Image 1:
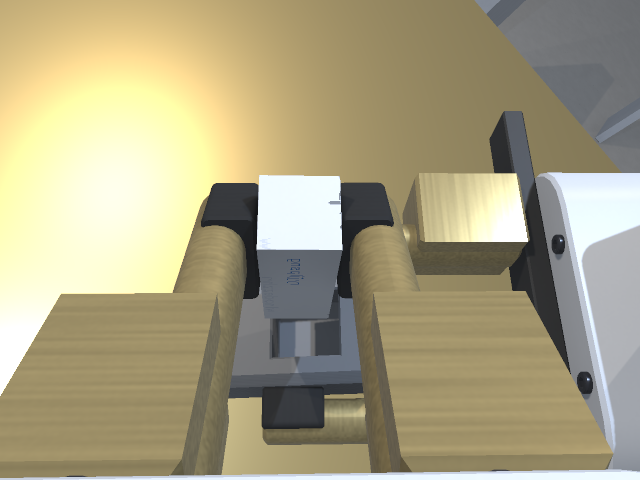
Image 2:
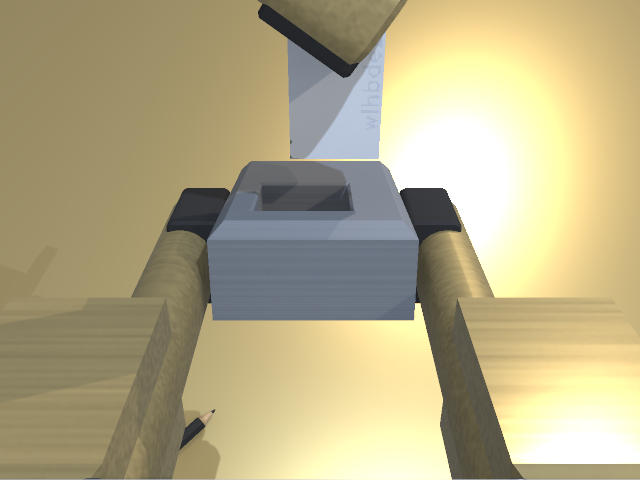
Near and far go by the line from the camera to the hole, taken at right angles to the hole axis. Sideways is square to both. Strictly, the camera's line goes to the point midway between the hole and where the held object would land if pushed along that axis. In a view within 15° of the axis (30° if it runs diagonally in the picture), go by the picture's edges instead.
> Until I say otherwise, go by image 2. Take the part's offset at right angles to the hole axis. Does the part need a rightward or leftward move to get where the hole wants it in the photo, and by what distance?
Leftward, 5.2 mm
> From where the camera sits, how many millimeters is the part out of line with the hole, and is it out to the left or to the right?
5.2 mm, to the right
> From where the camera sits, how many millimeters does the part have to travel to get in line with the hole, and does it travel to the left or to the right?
5.2 mm, to the left
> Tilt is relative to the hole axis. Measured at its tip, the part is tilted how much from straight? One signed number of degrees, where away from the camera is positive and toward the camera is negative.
+10.1°
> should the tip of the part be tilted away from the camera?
no
